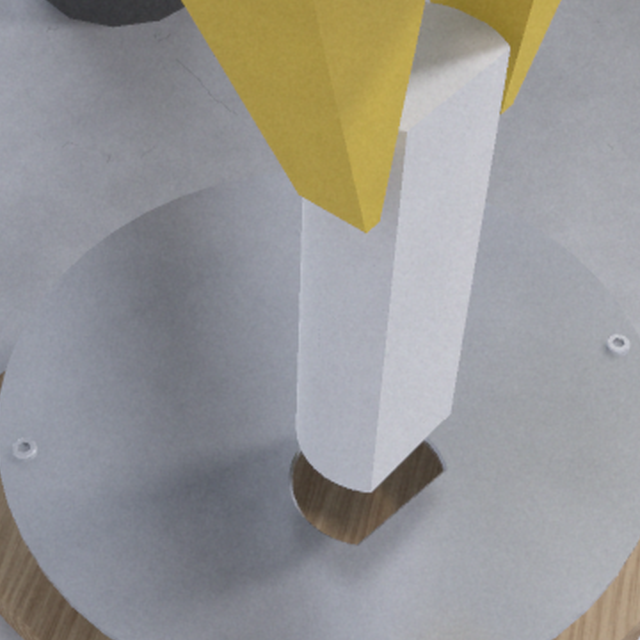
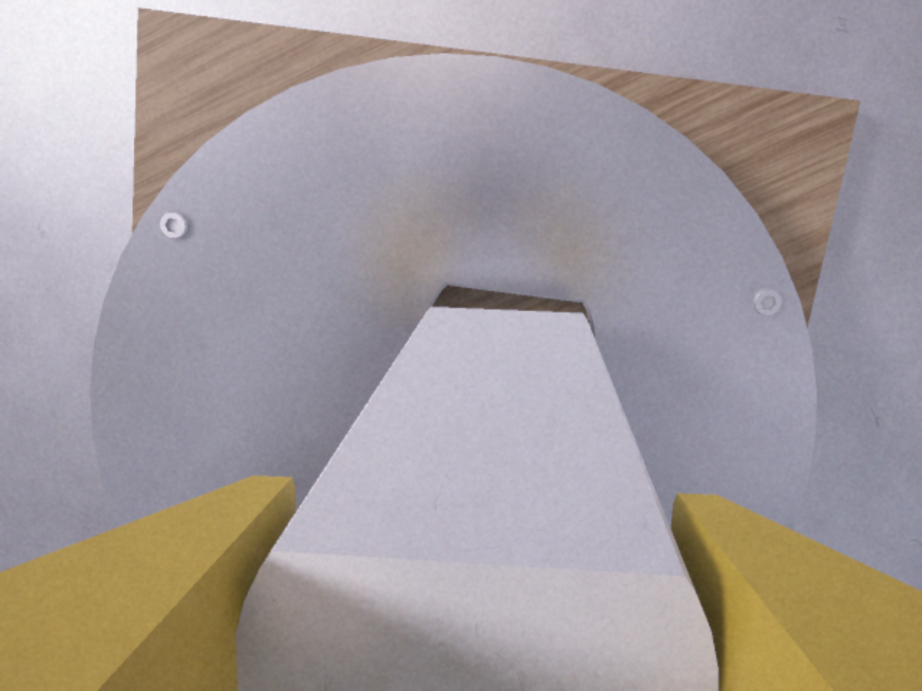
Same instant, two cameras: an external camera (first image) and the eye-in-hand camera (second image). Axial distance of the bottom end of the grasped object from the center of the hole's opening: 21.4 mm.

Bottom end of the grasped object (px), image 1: (375, 428)
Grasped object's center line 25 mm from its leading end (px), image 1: (381, 364)
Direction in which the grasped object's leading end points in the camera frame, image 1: [-0.02, 0.63, 0.78]

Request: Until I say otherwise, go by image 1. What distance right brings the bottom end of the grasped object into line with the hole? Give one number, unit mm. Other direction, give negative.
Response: -0.9

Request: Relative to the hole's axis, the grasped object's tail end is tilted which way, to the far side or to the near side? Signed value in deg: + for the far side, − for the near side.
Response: 2

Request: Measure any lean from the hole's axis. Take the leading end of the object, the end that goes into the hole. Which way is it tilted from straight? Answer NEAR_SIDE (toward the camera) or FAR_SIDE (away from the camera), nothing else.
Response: NEAR_SIDE
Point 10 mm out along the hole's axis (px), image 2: (508, 351)
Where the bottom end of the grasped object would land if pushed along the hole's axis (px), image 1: (372, 476)
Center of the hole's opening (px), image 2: (508, 341)

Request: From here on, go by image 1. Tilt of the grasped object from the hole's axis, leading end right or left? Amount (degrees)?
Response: 1 degree left

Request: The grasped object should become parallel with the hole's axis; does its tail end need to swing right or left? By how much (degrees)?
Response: 1 degree left
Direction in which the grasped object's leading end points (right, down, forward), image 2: [0.07, -0.24, 0.97]
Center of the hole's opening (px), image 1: (368, 478)
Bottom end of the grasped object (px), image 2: (504, 361)

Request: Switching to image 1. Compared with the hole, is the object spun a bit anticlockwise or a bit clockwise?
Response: anticlockwise
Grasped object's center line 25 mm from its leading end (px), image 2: (500, 392)
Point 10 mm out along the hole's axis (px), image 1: (370, 456)
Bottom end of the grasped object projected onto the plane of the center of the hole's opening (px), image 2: (503, 340)
